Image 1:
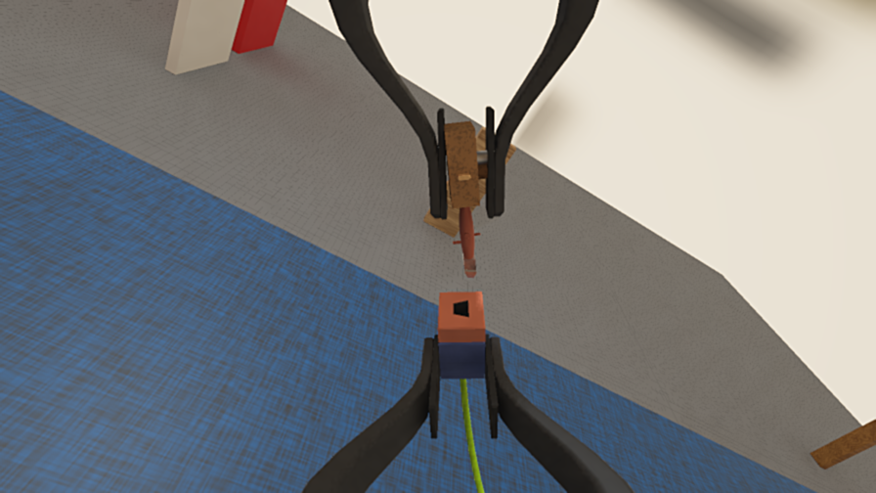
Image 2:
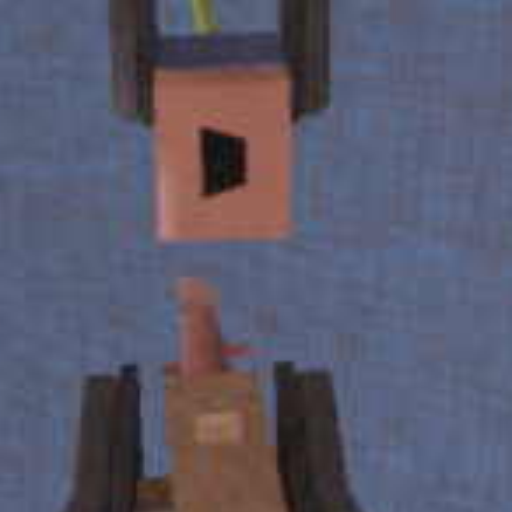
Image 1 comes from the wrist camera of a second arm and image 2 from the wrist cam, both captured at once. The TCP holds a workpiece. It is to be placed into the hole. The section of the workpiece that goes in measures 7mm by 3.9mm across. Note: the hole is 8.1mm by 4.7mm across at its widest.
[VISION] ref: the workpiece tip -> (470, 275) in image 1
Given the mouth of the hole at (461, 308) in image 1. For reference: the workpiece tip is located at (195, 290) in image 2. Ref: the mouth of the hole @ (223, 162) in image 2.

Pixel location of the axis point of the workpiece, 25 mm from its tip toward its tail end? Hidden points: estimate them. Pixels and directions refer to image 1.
(464, 208)
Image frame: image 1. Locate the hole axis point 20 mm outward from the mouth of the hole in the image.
(459, 257)
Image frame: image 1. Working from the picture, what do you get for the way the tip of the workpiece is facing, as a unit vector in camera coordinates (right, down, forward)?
[0.10, 0.90, 0.43]
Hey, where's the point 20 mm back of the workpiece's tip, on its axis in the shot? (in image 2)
(210, 390)
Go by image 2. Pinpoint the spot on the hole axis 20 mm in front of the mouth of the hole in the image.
(229, 227)
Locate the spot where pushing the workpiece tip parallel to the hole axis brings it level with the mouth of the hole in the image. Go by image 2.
(195, 278)
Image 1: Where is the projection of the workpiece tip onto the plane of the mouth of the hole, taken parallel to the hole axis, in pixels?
(470, 283)
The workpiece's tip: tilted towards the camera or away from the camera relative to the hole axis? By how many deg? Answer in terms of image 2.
6° towards
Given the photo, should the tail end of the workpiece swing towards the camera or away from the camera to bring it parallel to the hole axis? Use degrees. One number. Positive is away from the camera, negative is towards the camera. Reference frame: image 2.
-6
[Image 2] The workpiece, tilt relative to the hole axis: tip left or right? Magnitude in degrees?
3° left
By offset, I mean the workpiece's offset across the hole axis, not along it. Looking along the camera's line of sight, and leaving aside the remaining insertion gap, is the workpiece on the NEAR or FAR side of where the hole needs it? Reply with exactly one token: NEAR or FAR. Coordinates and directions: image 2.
FAR
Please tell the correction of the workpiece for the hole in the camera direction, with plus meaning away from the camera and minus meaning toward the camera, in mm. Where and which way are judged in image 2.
-13.6 mm
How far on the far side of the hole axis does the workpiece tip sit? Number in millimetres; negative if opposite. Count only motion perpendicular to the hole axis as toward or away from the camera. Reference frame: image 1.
13.7
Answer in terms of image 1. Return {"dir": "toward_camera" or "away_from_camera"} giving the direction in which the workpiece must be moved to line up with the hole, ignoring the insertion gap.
{"dir": "toward_camera"}
